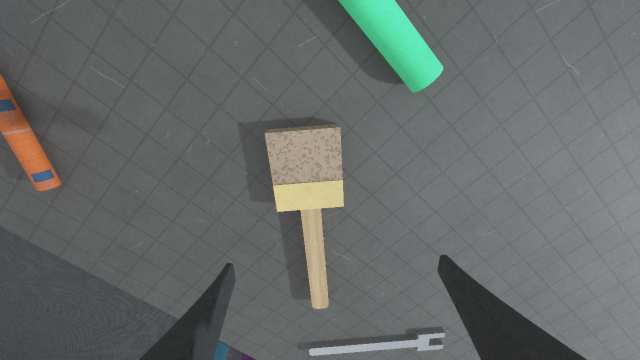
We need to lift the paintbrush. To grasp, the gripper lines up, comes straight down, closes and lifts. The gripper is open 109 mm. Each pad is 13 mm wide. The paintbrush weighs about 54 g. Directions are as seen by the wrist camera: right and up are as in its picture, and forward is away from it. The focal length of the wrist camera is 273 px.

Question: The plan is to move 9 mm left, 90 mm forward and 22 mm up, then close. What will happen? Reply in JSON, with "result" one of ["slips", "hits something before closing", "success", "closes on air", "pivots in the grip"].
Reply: {"result": "closes on air"}
